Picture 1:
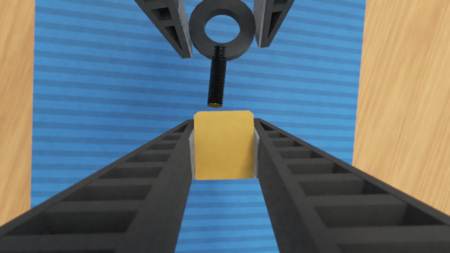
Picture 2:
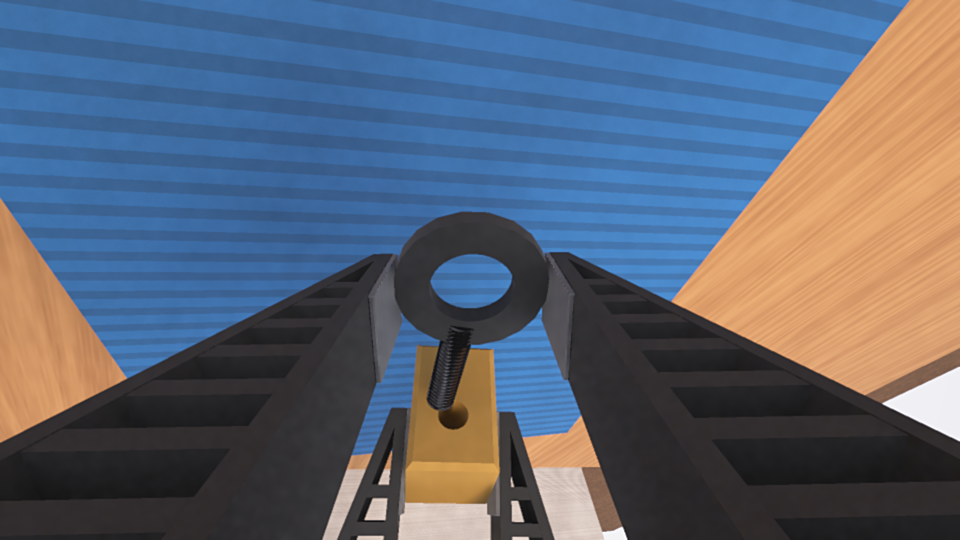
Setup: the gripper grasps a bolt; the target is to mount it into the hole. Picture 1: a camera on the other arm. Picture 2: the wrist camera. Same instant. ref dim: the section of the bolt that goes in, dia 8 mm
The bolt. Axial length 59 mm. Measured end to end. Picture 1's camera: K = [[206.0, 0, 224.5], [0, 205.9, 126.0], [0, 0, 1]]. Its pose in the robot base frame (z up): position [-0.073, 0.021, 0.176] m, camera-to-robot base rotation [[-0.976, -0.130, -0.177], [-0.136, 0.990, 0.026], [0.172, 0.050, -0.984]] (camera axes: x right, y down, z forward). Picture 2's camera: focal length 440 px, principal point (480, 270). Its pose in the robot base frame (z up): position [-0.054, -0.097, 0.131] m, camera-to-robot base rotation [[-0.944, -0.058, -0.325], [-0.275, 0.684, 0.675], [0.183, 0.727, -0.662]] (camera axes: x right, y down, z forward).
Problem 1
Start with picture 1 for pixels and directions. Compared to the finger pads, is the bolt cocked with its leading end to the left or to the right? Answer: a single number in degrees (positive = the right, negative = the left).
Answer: -13
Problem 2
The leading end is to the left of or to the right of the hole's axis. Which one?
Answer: Left
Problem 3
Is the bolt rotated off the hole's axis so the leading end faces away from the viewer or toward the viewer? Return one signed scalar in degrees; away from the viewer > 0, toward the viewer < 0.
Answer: -10
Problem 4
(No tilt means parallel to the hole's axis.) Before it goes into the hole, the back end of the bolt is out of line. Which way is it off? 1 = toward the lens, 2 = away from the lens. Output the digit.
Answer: 2
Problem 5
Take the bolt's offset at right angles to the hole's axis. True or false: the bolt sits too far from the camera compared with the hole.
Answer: True
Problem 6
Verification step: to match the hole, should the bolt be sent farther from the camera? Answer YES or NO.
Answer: NO
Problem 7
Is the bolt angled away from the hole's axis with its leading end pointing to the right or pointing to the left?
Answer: Left
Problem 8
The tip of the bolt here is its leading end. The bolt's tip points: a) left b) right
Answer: a
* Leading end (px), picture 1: (214, 106)
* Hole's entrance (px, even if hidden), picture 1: (222, 111)
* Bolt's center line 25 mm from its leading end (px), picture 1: (219, 58)
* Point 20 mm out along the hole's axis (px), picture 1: (221, 70)
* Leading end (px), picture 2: (440, 399)
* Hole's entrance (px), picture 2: (453, 414)
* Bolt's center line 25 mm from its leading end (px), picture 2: (457, 336)
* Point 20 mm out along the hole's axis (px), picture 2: (459, 378)
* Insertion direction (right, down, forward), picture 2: [-0.12, 0.69, 0.71]
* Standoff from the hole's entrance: 3 mm
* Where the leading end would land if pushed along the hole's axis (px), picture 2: (439, 404)
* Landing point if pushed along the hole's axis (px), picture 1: (214, 112)
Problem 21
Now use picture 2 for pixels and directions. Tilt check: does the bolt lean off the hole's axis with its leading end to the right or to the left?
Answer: Left
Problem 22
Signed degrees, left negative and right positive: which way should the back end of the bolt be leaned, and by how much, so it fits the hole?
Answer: -5°
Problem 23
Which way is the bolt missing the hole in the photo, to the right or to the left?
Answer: It's missing it to the left.
